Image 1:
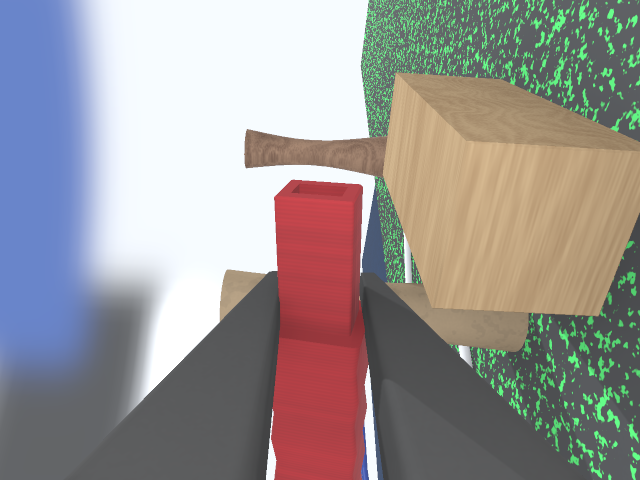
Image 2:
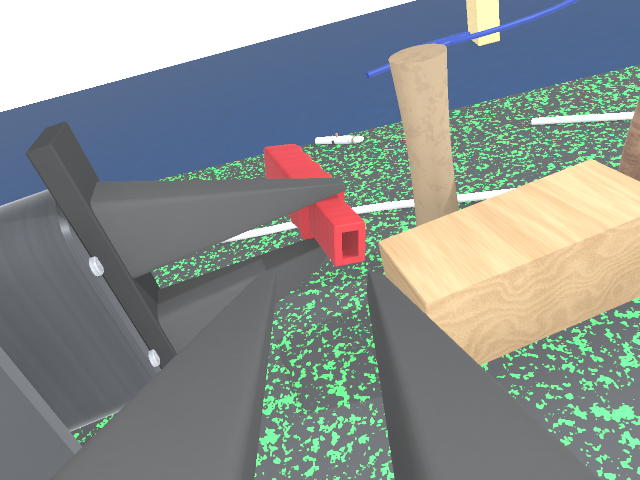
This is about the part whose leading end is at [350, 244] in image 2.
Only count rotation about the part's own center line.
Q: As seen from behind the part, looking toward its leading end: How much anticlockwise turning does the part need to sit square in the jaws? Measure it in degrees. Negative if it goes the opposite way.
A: -14
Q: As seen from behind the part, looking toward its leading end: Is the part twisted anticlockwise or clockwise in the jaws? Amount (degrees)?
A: 14° anticlockwise
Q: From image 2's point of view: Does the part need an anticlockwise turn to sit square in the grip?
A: yes
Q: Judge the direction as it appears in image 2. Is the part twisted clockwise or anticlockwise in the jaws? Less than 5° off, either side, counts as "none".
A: clockwise
